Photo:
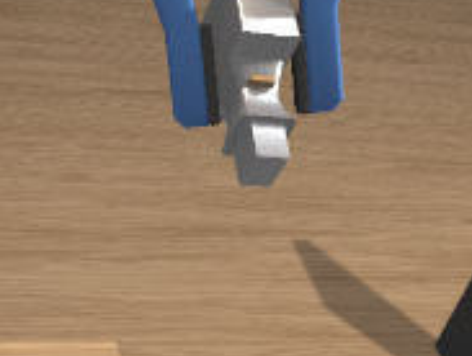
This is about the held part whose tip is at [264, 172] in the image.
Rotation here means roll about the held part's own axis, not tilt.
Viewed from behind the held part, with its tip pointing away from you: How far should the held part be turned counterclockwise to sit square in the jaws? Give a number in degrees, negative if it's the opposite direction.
-19
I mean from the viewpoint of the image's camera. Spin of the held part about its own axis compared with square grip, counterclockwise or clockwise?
clockwise
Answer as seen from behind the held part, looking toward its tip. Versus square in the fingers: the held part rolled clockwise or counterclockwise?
counterclockwise
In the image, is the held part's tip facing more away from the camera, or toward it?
toward
